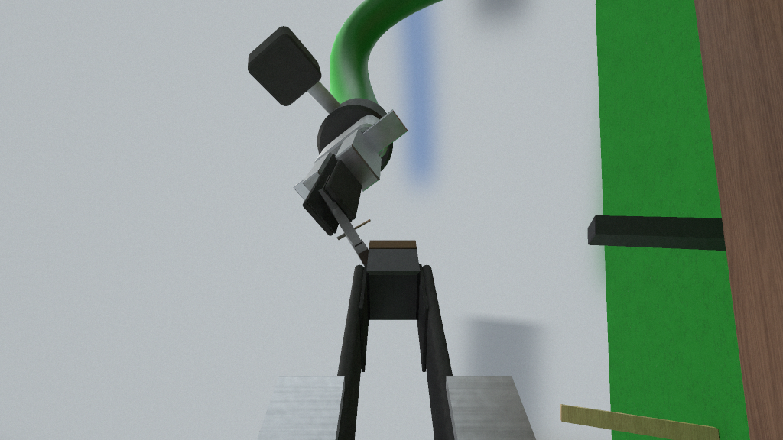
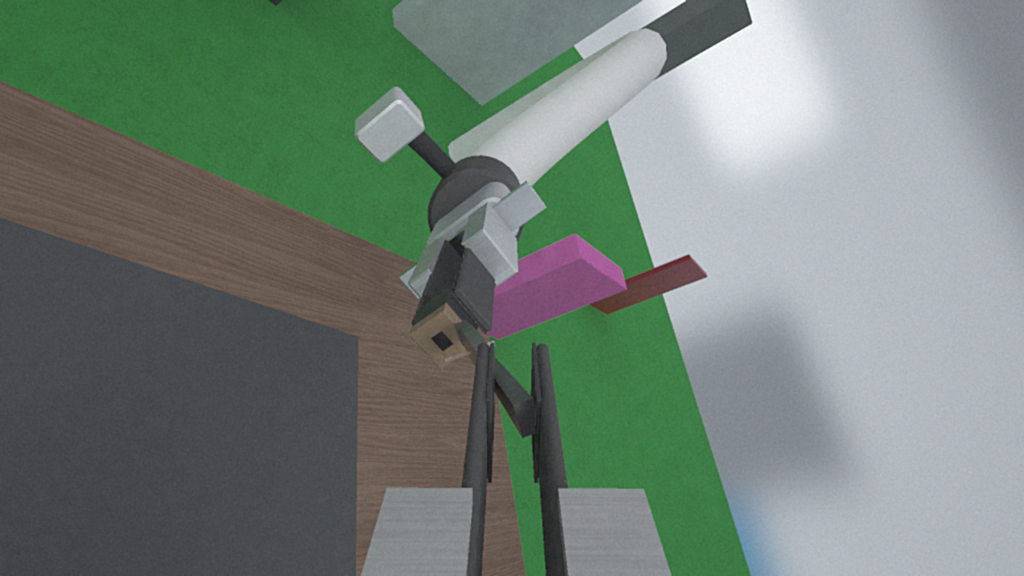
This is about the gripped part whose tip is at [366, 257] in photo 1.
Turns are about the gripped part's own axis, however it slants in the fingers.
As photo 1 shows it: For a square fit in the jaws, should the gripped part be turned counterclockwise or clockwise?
counterclockwise
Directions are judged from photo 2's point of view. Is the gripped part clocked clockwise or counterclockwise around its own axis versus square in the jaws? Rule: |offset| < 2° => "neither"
counterclockwise
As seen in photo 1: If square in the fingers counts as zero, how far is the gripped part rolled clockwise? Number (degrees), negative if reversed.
15.0
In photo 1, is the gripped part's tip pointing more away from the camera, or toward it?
toward
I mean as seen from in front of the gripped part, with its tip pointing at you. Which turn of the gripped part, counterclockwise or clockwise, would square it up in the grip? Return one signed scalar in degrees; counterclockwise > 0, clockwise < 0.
15.0
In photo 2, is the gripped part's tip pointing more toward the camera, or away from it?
away
